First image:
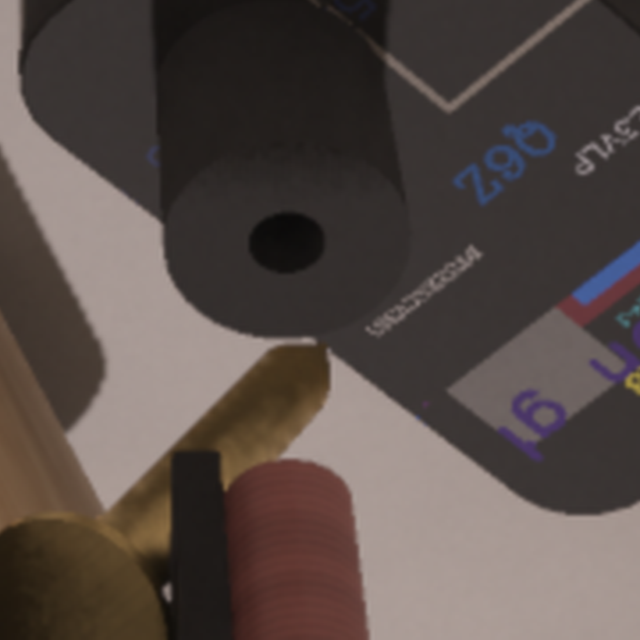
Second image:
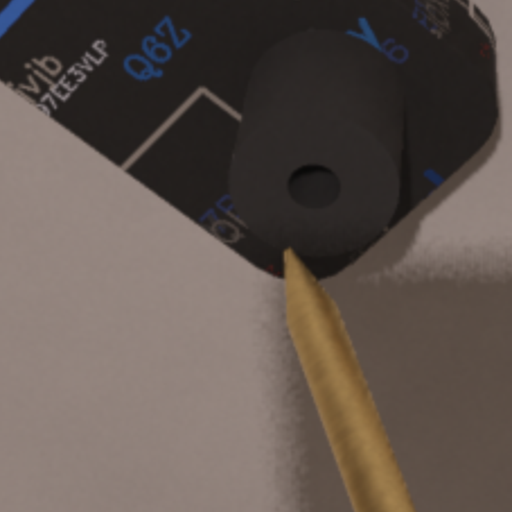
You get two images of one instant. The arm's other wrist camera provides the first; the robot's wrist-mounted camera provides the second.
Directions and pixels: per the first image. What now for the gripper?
Swing the held nail's tail end 17.9° right and 25.9° to the far side, pivoting on its tip. Shift the held nail 1.6 mm left. Then push it straight in.
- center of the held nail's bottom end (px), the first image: (324, 348)
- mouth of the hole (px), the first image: (287, 242)
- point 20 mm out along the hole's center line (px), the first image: (311, 460)
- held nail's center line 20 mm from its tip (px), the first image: (225, 453)
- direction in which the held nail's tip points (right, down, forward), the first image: [0.36, -0.06, 0.93]
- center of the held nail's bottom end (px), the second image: (288, 250)
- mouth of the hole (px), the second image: (314, 186)
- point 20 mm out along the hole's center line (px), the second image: (296, 317)
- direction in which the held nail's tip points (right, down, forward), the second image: [-0.36, -0.74, 0.57]
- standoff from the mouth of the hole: 10.3 mm
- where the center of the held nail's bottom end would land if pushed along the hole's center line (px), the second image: (297, 187)
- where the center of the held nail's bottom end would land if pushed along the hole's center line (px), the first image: (310, 242)
